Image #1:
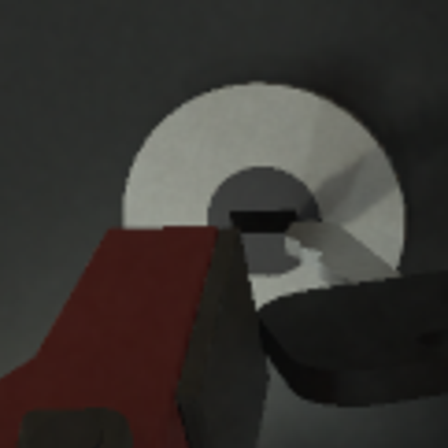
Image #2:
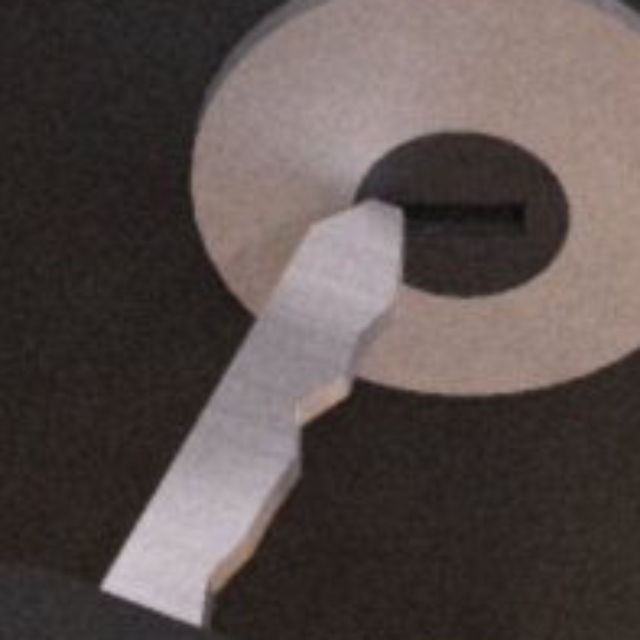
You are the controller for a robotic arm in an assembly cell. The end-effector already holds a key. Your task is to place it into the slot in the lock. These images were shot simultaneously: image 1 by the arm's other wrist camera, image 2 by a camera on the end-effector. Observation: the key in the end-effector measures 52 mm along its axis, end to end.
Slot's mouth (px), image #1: [264, 221]
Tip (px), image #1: [301, 229]
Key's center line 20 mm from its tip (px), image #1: [350, 273]
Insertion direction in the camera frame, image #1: [-0.01, -0.21, 0.98]
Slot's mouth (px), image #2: [462, 219]
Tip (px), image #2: [388, 216]
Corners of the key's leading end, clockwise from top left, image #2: [371, 199], [402, 209], [405, 233], [374, 222]
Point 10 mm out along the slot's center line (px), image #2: [459, 359]
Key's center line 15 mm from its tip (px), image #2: [272, 420]
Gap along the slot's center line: 0.06 cm
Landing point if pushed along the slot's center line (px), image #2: [388, 208]
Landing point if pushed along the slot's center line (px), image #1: [302, 228]

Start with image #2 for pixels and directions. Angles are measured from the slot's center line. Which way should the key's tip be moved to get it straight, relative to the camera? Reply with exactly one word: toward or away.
away

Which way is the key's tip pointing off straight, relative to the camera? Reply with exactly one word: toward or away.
toward

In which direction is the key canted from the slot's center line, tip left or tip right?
Right

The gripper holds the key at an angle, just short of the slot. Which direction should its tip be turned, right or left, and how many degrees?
Left, 23 degrees

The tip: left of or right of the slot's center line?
Left

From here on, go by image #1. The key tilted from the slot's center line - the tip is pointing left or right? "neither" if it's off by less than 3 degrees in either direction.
Left

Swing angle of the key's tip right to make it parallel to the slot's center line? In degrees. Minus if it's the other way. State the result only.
+23
